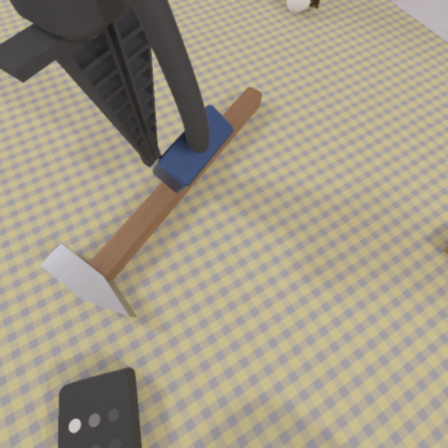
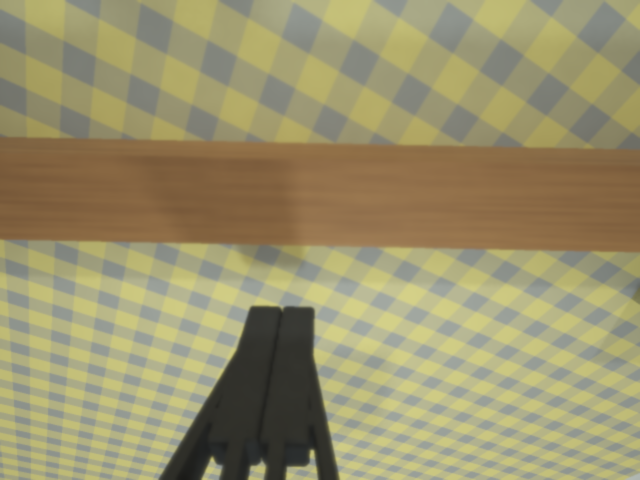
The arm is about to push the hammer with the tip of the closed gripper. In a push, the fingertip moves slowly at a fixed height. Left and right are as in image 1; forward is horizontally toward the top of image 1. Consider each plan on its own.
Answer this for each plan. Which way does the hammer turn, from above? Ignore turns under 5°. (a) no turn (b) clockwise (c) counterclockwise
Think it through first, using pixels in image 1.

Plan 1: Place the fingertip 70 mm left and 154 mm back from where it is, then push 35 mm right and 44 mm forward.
Center of mass: [107, 259]
Path: [35, 331] to [95, 271]
Looking along the push, its line passes 1 mm right of the center of mass.
That leaves almost no lever to turn it.
Answer: a

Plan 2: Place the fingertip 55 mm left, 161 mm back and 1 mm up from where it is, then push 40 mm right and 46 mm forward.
Center of mass: [107, 259]
Path: [51, 341] to [117, 277]
Looking along the push, its line passes 18 mm right of the center of mass.
Pushing on the right turns it counterclockwise.
Answer: c

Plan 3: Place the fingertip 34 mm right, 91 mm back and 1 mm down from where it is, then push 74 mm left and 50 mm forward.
Center of mass: [107, 259]
Path: [181, 250] to [103, 196]
Looking along the push, its line passes 41 mm right of the center of mass.
Pushing on the right turns it counterclockwise.
Answer: c

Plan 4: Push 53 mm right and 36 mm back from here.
Center of mass: [107, 259]
Path: [152, 159] to [205, 192]
Looking along the push, its line passes 97 mm left of the center of mass.
Pushing on the left turns it clockwise.
Answer: b

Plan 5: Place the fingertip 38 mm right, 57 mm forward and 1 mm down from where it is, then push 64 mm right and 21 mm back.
Center of mass: [107, 259]
Path: [194, 115] to [255, 131]
Looking along the push, its line passes 169 mm left of the center of mass.
Pushing on the left turns it clockwise.
Answer: b

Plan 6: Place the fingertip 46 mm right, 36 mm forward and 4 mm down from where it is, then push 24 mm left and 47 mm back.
Center of mass: [107, 259]
Path: [201, 133] to [175, 171]
Looking along the push, its line passes 4 mm left of the center of mass.
That leaves almost no lever to turn it.
Answer: a
